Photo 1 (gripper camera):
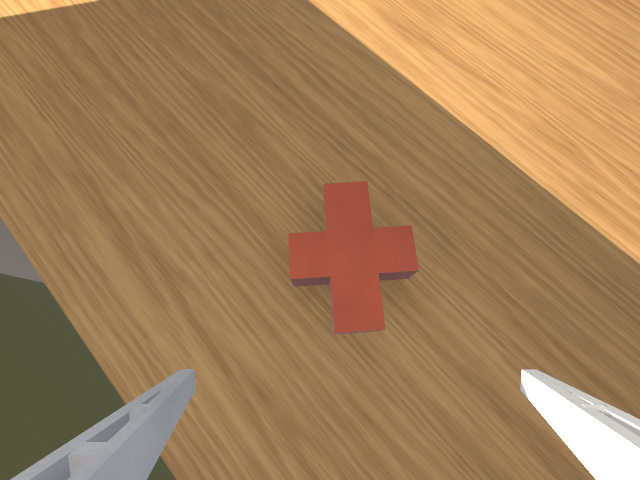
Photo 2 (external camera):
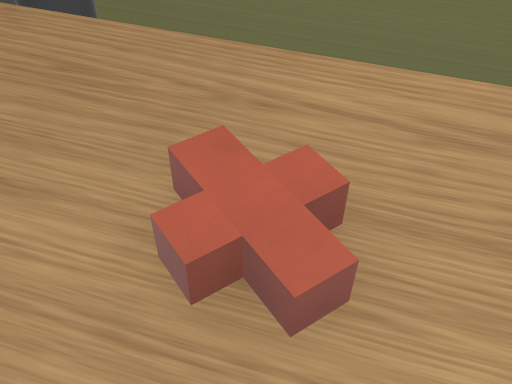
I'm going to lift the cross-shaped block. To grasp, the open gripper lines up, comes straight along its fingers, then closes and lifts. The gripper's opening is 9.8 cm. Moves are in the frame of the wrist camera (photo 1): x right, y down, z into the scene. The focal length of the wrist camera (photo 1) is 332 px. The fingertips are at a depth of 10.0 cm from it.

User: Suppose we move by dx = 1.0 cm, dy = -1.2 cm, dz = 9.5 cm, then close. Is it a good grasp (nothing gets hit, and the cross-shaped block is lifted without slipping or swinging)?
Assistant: Yes.
